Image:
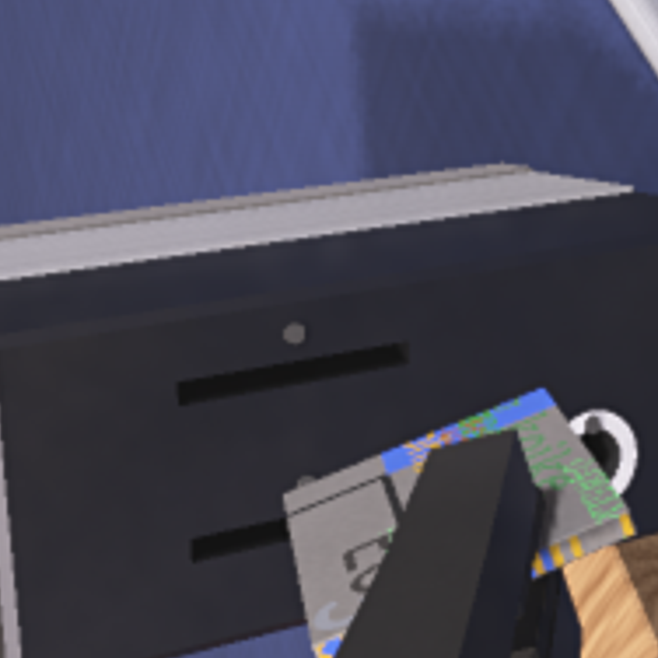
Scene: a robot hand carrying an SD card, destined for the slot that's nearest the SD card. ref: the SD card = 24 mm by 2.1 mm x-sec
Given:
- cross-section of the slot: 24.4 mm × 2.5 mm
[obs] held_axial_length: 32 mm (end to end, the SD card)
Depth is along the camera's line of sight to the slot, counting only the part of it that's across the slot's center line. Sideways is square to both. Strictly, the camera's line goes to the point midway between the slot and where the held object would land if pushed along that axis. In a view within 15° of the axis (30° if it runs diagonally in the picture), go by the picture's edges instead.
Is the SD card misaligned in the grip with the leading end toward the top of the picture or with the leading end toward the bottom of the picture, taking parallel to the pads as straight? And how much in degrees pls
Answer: Hard to tell from this view: probably between 17 degrees up and 12 degrees down. A closer look or another angle would help.
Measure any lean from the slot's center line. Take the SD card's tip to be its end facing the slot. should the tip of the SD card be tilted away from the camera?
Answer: no
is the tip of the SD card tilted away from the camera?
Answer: yes
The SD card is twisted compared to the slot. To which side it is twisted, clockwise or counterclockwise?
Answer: Counterclockwise
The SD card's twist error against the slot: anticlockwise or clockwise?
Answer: The twist error is anticlockwise.
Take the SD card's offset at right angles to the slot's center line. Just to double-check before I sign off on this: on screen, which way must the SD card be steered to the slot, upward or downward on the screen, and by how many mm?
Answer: Upward, 1.8 mm
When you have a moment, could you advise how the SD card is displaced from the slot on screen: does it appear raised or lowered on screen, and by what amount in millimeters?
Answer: Lowered, 1.8 mm
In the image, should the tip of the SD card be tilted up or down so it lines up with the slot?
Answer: down
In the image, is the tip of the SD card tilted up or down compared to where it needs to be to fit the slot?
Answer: up
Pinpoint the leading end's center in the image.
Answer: (419, 450)
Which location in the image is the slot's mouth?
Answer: (297, 372)
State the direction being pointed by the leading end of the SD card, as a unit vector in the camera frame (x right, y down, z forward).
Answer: [-0.30, -0.13, 0.95]
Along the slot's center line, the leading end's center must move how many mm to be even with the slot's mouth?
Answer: 30.6 mm
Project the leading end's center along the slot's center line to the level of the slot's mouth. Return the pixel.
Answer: (297, 392)
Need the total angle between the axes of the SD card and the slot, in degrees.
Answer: 17 degrees
